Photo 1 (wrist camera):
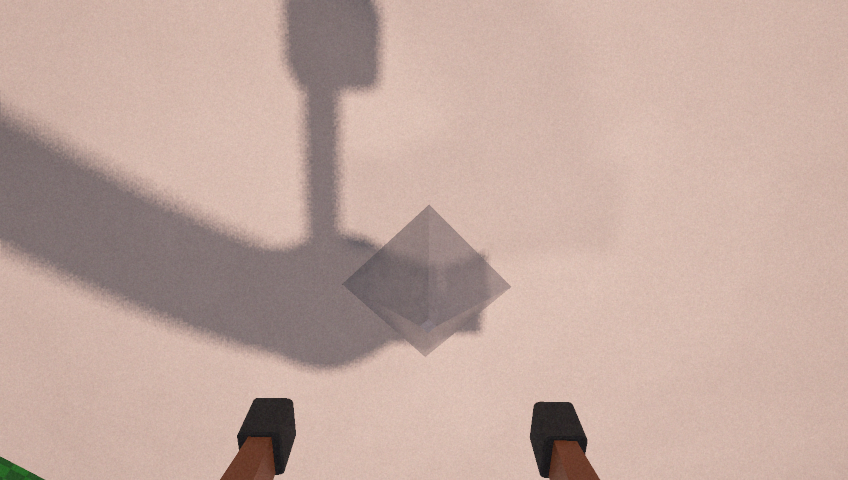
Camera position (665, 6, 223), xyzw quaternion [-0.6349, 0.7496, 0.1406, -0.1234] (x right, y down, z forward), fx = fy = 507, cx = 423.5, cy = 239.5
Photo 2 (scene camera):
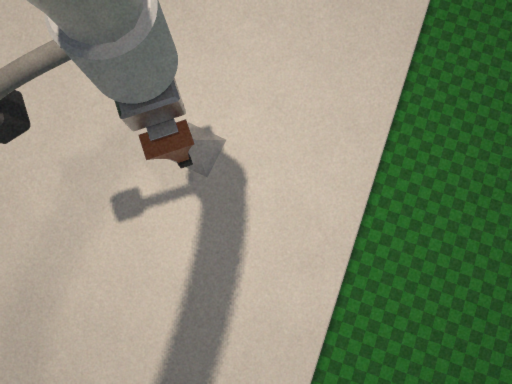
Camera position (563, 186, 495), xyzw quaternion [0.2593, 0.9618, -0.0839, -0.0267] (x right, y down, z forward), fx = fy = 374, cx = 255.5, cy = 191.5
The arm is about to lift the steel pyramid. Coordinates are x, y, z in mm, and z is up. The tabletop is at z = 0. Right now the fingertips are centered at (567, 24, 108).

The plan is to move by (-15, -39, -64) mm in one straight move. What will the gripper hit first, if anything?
Nothing
